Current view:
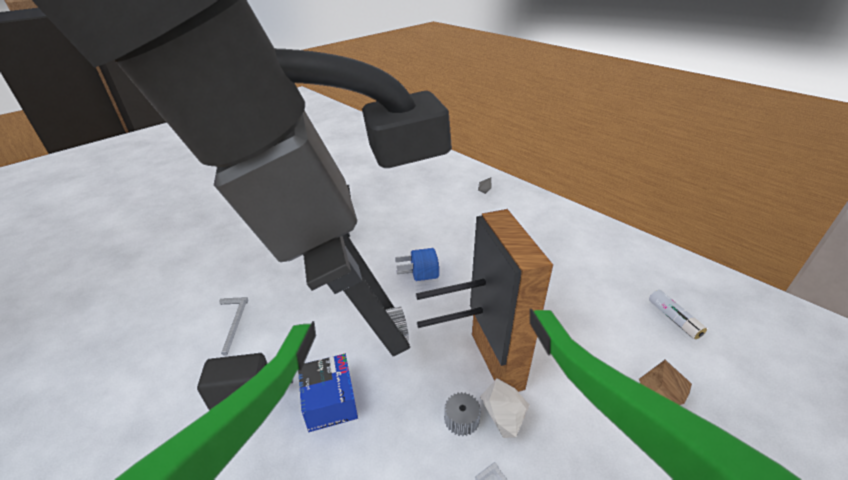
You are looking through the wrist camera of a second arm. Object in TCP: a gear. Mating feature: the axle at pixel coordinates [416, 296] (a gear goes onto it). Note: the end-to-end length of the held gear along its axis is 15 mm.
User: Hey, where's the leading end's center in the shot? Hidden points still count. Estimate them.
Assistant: (404, 323)

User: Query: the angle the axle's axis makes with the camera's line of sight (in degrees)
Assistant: 80°

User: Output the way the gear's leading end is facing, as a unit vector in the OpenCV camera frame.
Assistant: [0.96, -0.19, 0.21]

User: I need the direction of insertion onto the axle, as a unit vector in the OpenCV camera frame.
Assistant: [0.96, -0.18, 0.22]

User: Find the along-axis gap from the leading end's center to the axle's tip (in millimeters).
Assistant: 8 mm

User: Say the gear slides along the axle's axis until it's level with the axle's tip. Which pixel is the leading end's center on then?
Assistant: (415, 321)

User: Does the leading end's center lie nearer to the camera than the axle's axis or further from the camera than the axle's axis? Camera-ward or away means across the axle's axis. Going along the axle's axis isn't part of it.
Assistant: Further

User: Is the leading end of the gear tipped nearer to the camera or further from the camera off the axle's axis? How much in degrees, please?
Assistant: Nearer, 1°
